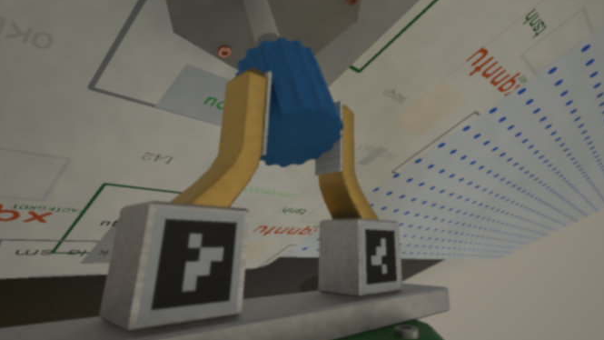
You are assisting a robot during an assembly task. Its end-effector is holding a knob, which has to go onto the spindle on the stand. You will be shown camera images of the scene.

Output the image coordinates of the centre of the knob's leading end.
(277, 70)

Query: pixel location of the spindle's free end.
(268, 43)

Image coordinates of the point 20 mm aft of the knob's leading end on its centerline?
(294, 127)

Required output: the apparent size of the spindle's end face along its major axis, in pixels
25 px

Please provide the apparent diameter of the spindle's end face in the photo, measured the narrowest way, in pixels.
20 px

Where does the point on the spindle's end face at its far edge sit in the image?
(271, 52)

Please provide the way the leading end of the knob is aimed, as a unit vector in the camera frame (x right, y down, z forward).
[-0.30, -0.75, 0.58]

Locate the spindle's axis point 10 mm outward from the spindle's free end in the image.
(275, 66)

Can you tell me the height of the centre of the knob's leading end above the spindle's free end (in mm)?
11.9 mm

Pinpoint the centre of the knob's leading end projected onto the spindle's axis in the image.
(277, 71)

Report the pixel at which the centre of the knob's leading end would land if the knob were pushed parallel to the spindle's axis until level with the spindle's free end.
(268, 42)
